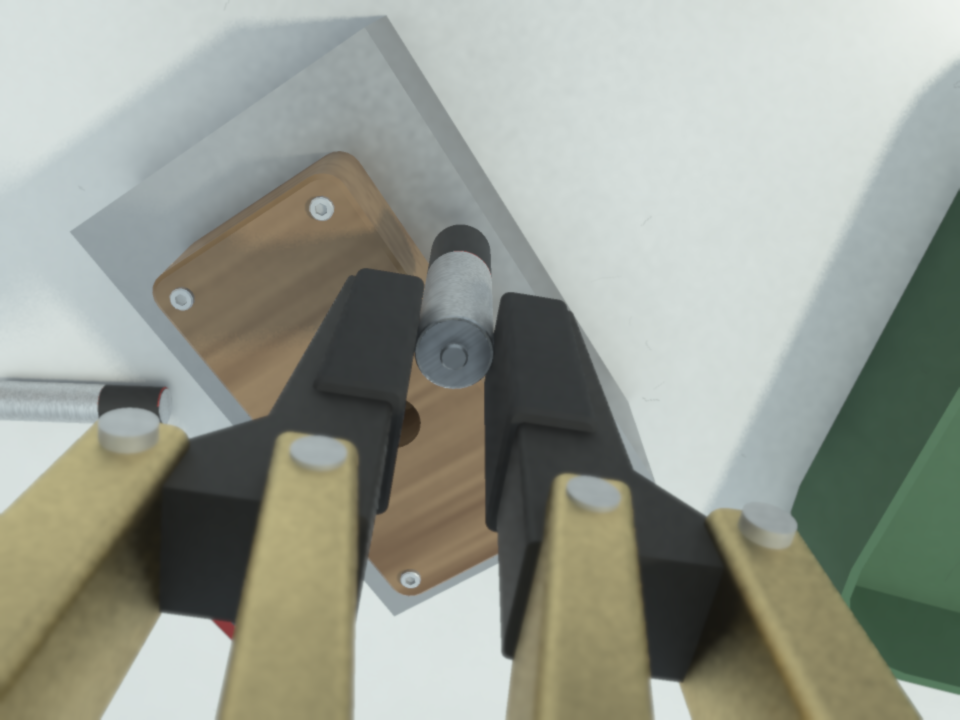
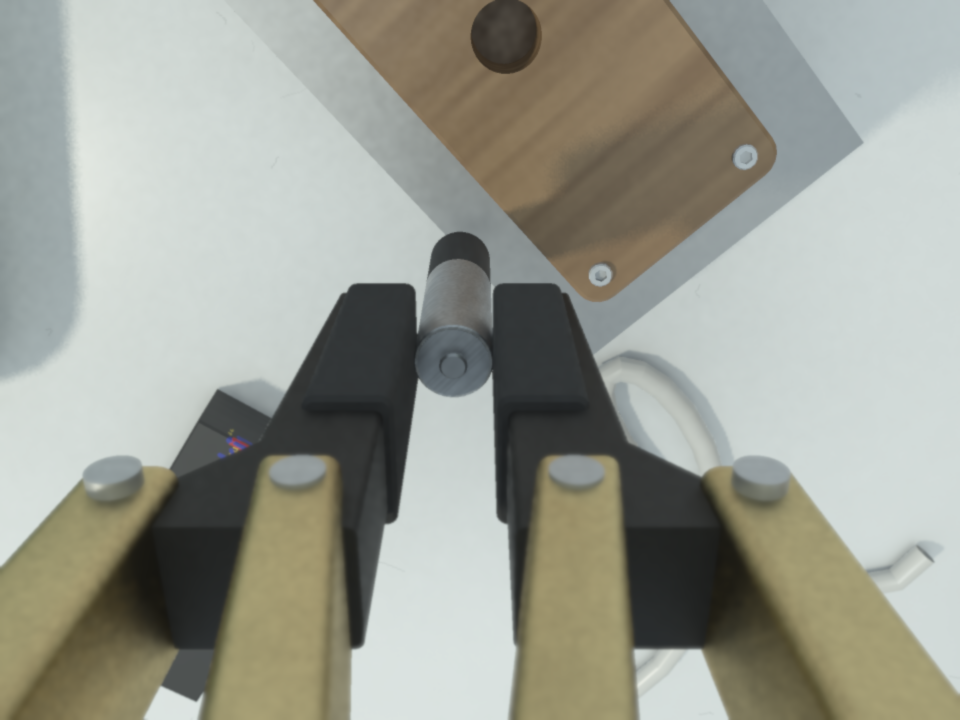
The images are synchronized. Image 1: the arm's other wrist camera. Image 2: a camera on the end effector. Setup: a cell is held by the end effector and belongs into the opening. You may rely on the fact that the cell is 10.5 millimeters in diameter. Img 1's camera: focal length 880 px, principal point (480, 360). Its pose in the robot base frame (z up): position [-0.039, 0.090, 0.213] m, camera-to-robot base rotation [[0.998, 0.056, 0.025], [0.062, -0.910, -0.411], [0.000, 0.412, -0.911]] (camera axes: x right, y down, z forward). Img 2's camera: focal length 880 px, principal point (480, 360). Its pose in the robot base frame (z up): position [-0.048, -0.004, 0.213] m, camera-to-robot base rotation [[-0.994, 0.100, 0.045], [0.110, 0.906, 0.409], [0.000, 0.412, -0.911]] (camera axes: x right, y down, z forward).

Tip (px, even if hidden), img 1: (460, 252)
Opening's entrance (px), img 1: (391, 422)
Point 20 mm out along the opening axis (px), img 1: (380, 477)
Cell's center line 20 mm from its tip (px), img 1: (458, 291)
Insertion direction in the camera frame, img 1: [0.00, -0.41, 0.91]
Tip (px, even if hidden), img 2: (460, 259)
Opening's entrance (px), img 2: (506, 36)
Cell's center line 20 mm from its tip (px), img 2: (457, 299)
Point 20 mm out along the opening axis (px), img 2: (510, 47)
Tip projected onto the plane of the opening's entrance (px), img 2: (460, 256)
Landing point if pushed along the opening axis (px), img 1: (461, 249)

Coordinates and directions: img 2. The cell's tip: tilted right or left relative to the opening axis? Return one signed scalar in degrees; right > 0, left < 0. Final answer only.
0

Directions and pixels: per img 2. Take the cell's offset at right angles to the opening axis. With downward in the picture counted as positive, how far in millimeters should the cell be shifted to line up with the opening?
-36.9 mm

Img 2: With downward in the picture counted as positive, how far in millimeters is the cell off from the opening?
+36.9 mm

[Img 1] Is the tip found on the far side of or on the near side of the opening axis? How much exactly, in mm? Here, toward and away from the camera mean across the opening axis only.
36.8 mm to the near side

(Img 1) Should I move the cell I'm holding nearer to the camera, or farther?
I should move it farther.
